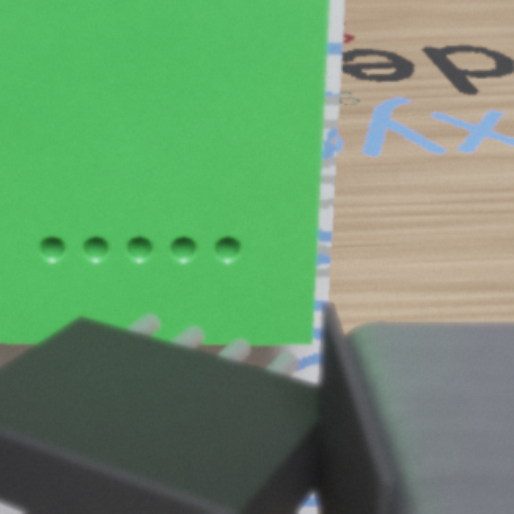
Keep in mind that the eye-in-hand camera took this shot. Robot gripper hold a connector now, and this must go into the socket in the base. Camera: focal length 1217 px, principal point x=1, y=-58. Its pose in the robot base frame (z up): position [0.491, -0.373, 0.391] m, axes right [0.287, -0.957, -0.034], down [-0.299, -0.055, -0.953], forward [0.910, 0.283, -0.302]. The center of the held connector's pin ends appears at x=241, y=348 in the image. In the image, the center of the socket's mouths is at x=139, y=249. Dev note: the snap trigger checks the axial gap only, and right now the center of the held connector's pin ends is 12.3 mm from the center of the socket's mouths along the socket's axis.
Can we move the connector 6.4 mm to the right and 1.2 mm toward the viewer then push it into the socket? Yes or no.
No. That move goes the wrong way. Tilt the connector's rear end 27° to the right and 18° away from the viewer, pivoting on its tip. Move the connector 6.4 mm to the left and 1.2 mm toward the viewer. Then push it straight in.
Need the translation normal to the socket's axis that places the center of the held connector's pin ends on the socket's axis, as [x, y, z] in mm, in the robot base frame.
[-1.5, 6.3, 0.3]
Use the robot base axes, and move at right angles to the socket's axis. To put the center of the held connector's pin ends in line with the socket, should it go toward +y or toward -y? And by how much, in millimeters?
+y, 6.3 mm
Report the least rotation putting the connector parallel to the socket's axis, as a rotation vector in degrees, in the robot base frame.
[3, -12, 30]
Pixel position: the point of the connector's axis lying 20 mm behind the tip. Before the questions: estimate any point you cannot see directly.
x=105, y=469
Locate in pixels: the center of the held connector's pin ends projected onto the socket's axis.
x=148, y=343
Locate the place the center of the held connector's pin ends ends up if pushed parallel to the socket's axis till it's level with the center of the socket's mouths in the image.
x=221, y=252
